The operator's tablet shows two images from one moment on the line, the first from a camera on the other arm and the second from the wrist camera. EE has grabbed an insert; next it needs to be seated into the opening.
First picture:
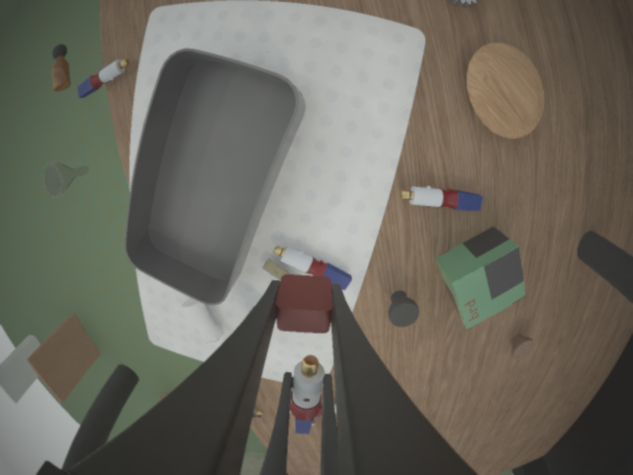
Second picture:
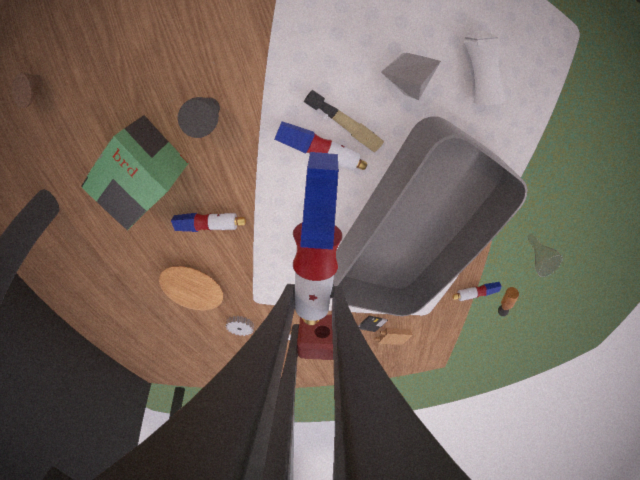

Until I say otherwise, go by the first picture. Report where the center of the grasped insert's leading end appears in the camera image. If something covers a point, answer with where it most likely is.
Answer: [310, 360]
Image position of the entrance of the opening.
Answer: [299, 319]
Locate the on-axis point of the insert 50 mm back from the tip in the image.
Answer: [305, 404]
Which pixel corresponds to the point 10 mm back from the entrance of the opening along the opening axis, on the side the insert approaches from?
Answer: [298, 333]
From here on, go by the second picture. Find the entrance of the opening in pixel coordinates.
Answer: [322, 331]
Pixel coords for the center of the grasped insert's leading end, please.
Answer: [310, 319]
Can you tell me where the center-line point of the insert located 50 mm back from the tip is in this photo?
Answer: [316, 243]
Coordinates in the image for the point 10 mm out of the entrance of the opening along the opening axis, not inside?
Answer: [323, 322]
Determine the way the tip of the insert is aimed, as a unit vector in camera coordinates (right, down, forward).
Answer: [-0.06, 0.78, 0.62]
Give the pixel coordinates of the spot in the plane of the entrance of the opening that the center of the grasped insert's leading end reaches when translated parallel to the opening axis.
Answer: [310, 341]
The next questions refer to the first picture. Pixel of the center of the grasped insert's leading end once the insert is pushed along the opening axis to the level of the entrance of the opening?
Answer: [313, 330]
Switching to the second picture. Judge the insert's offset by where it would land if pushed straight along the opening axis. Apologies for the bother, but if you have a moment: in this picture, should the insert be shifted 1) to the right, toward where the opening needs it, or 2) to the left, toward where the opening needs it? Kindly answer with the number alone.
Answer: 1
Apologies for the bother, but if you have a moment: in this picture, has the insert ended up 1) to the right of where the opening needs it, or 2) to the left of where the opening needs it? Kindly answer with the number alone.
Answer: 2
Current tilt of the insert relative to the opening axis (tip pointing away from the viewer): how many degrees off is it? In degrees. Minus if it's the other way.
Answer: -1
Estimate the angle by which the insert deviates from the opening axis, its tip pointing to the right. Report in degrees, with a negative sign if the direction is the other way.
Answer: -1
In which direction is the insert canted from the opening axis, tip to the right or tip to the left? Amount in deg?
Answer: Left, 1°
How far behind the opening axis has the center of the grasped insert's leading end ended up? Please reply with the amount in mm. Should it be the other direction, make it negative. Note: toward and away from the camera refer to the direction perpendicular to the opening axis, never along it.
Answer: -7.2
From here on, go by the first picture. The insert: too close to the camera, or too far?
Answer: Too close
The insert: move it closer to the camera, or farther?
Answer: Farther
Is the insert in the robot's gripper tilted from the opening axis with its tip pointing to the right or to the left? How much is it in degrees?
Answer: Right, 1°
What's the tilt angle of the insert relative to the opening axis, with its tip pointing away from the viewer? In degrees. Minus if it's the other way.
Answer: -1
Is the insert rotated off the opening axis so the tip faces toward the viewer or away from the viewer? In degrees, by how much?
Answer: Toward, 1°
